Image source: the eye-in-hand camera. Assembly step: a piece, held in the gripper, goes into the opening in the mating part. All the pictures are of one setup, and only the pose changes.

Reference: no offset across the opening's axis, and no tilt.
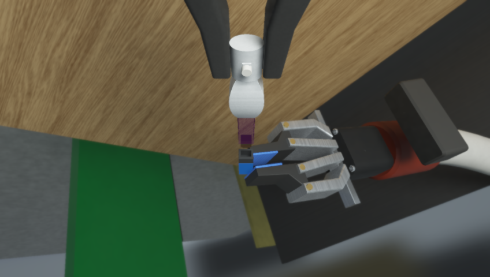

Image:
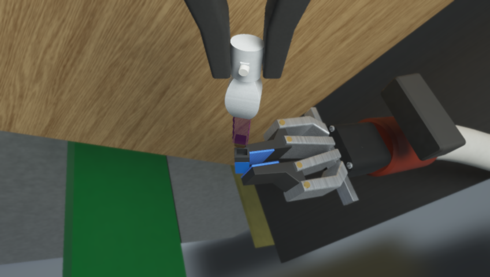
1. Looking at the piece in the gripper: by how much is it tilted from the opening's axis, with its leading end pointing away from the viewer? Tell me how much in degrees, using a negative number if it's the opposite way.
0
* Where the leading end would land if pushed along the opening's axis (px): (240, 151)
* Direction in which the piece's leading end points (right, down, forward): [-0.05, 0.51, 0.86]

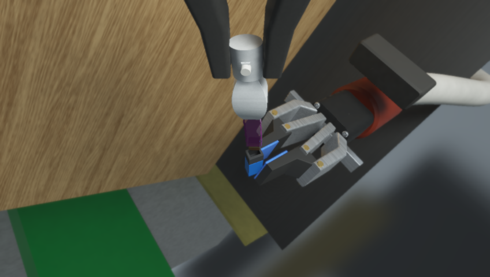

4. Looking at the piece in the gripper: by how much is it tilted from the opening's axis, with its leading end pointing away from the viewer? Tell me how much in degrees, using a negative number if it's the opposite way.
-1
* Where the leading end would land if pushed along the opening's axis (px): (254, 150)
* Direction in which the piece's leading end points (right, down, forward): [0.07, 0.53, 0.84]

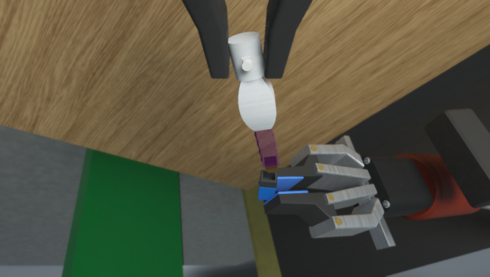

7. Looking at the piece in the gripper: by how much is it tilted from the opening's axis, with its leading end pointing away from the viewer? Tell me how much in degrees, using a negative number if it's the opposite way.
-9
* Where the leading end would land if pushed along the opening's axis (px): (272, 173)
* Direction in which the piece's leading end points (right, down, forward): [0.21, 0.72, 0.66]
